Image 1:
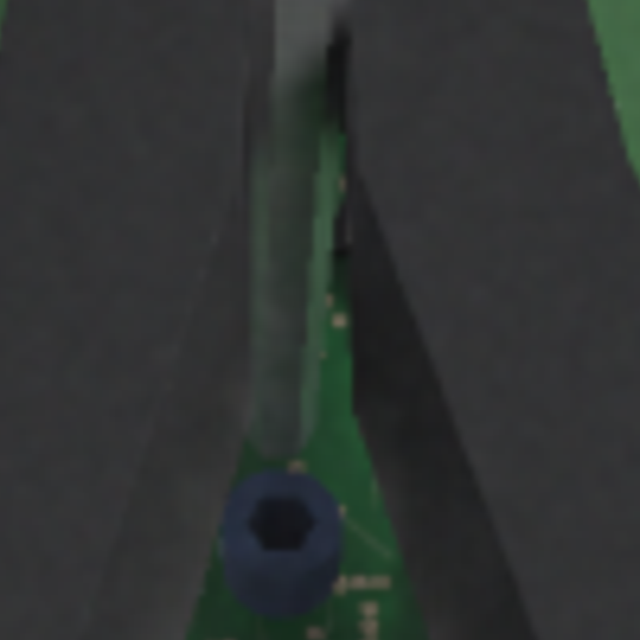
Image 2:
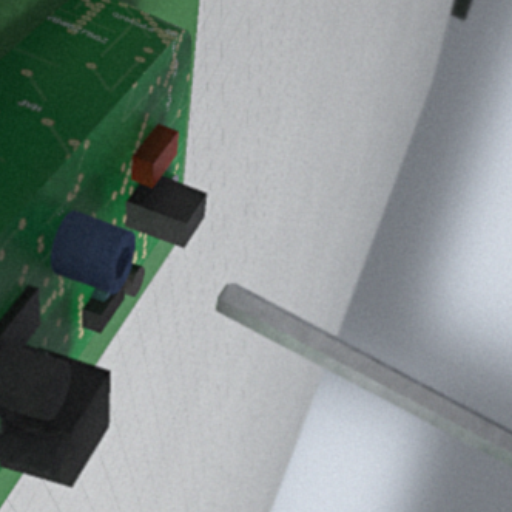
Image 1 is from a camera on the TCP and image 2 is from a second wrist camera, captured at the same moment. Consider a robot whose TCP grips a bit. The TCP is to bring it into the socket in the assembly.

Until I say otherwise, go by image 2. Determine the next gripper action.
Swing the bit's rear end 9° toward the top of the picture and 8° away from the viewer, pivoting on its tip. Then slide it straight in.
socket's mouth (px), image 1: (281, 522)
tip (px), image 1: (278, 429)
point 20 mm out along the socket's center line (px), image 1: (278, 367)
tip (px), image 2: (223, 296)
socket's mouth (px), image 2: (122, 262)
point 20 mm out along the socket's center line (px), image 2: (291, 323)
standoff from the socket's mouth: 11.6 mm
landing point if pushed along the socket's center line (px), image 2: (124, 260)
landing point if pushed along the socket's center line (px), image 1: (280, 515)
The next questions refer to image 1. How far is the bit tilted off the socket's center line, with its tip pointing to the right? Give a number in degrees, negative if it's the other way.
-1
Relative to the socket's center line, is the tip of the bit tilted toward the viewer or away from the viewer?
away
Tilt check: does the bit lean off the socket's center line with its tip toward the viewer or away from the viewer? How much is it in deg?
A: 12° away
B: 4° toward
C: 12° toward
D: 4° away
A
